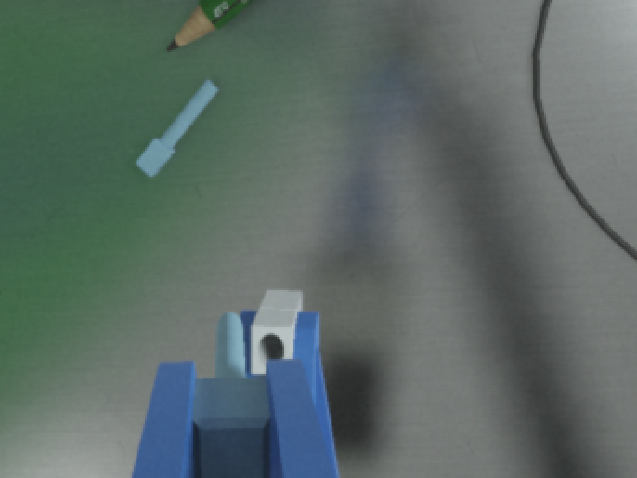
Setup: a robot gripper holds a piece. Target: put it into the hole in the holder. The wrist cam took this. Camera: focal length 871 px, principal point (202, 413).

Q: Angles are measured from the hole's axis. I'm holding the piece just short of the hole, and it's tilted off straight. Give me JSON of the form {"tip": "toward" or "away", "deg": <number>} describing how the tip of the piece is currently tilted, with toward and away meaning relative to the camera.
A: {"tip": "away", "deg": 4}
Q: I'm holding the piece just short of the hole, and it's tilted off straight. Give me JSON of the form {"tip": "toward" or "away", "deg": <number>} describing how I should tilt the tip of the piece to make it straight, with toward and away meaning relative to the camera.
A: {"tip": "toward", "deg": 4}
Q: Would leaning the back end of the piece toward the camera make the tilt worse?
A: Yes
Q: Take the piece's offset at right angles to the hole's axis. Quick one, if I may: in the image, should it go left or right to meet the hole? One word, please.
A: right
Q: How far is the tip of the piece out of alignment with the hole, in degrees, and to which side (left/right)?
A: 9 degrees, left
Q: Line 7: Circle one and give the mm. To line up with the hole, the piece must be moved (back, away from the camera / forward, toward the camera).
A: Back, away from the camera, 10.7 mm
